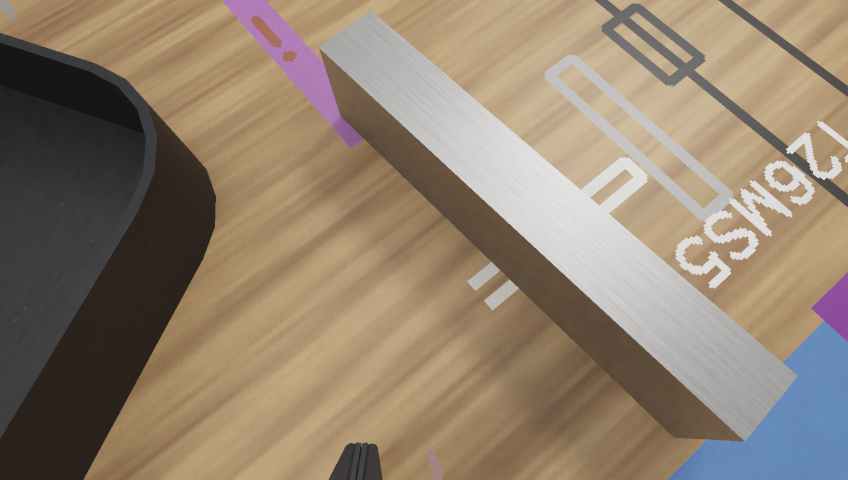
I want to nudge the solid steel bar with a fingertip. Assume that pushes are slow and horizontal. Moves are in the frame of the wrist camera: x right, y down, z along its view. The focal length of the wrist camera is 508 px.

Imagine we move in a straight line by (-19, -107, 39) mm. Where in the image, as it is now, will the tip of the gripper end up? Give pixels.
(312, 17)

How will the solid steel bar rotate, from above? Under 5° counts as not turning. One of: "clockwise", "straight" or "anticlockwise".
straight
